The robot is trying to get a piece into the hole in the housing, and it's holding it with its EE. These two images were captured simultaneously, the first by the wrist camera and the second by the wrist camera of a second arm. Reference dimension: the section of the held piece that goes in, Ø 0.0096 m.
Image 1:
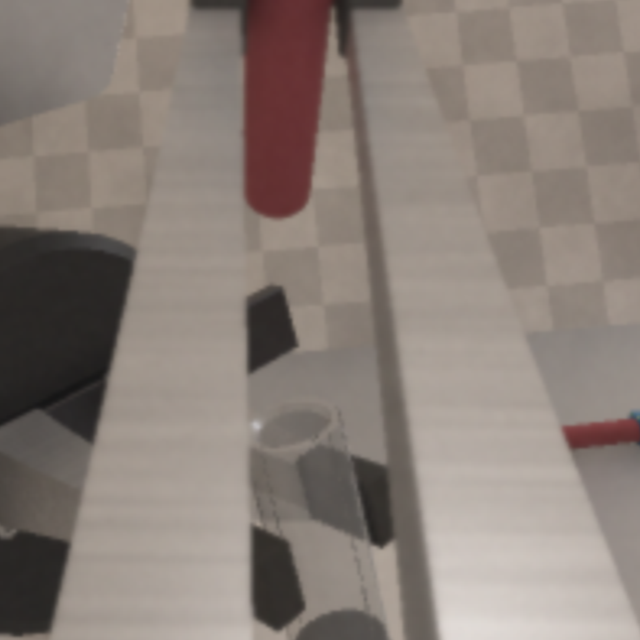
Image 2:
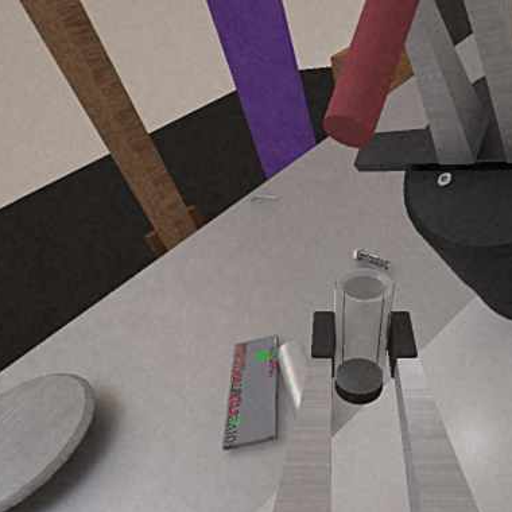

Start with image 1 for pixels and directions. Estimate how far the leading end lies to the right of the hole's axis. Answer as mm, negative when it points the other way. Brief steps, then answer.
Leading end at [276, 187], hole at [290, 423]
Gap along the axis ≈ 32.3 mm
Pushed straight in, it lands at [327, 413]
Its miss has a component of 37.6 px right
Scale that way ≈ 7.17 px/mm
Offset = 37.6 / 7.17 = 5.2 mm
Final answer: +5.2

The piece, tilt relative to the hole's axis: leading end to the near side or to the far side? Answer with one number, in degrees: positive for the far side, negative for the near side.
+47

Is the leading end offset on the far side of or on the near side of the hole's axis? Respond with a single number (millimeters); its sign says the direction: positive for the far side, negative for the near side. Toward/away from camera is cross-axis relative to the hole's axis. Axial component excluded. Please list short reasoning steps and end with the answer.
Image 1: leading end at [276, 187], hole at [290, 423]
Image 2: leading end at [347, 132], hole at [364, 284]
Let g be the gap along the axis, d the offset away from image 1's camera, and s the offset to the right in image 1
s ≈ 5.2 mm
In image 1 it looks 29.2 mm out along the axis: 0.9 g + 0.44 d - 0.01 s = 29.2
In image 2 it looks 27.9 mm out along the axis: 0.83 g - 0.48 d + 0.29 s = 27.9
Solving: g = 32.2 mm, d = 0.7 mm
Final answer: +0.7

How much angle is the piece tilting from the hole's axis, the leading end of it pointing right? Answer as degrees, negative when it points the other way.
-8
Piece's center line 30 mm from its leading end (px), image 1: [285, 53]
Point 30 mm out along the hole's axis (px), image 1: [243, 213]
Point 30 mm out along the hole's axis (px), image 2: [372, 149]
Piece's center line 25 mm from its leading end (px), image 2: [389, 10]
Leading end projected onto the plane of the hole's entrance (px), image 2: [344, 278]

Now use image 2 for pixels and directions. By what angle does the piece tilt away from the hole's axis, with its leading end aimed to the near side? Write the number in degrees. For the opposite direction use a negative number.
+45

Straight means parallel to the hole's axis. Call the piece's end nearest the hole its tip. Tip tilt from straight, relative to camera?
45° toward the camera.
